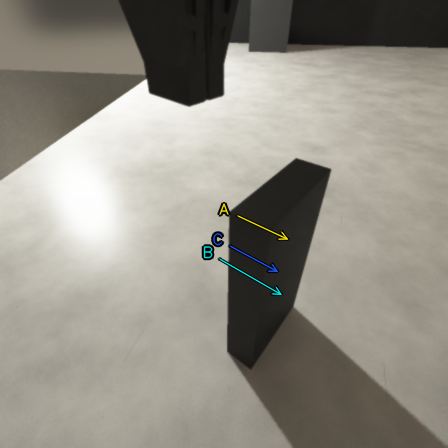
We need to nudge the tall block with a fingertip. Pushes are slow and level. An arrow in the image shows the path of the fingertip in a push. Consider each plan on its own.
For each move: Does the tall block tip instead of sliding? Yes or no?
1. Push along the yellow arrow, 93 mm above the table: Yes
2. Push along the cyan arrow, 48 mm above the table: Yes
